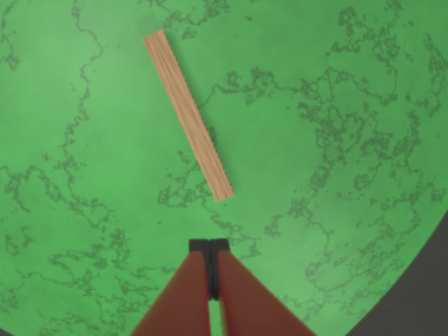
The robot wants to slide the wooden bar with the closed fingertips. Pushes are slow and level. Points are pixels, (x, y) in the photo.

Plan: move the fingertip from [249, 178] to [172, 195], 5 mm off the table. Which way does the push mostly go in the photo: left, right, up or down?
left

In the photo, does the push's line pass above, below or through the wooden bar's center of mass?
Below it

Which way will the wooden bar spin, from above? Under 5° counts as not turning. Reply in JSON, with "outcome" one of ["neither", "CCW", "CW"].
{"outcome": "CW"}
